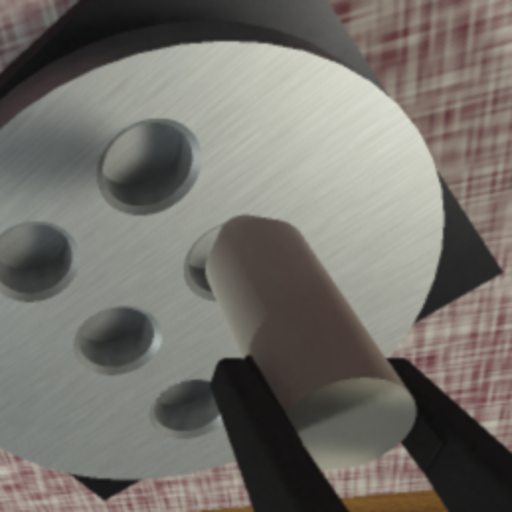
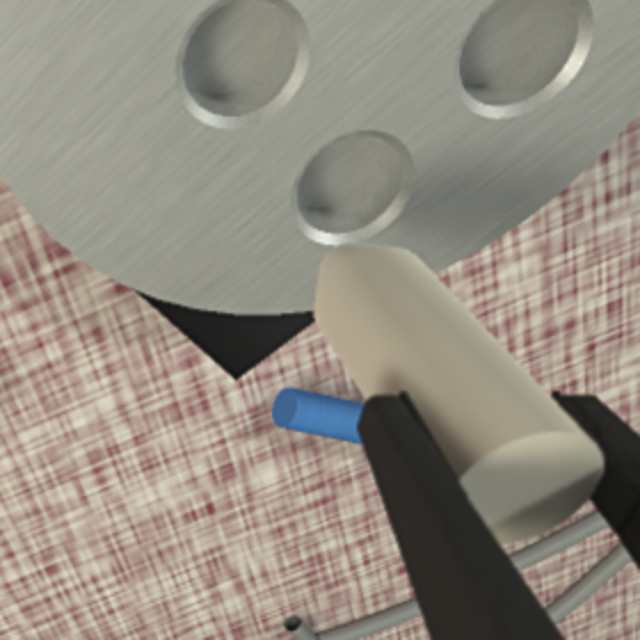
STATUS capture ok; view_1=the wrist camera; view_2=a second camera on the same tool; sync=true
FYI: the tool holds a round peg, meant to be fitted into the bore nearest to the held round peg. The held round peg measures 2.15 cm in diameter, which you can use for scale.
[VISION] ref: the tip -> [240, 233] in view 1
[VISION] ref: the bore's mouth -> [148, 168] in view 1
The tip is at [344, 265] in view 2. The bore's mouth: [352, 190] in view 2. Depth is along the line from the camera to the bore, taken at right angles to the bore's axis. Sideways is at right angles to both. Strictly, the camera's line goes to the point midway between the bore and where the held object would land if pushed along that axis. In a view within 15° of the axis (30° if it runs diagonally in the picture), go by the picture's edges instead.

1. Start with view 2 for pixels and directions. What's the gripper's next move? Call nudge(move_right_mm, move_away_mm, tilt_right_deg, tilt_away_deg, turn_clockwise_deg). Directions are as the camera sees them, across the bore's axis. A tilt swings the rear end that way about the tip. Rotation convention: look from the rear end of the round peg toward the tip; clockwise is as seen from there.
nudge(10.2, 10.1, -2, -1, 0)

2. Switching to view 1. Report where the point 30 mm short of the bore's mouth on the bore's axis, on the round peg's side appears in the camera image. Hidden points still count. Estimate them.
[174, 219]

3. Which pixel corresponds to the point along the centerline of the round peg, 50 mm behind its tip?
[311, 364]

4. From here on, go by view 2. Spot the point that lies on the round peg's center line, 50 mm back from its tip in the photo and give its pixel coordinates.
[466, 418]

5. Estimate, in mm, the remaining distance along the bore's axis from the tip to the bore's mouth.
36.2 mm

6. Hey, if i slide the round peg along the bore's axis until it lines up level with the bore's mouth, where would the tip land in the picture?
[291, 189]

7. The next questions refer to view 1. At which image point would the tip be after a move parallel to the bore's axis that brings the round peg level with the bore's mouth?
[200, 171]

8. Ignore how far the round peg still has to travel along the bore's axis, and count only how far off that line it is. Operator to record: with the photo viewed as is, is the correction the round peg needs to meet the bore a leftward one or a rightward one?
Leftward

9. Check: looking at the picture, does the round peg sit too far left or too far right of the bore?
Too far right
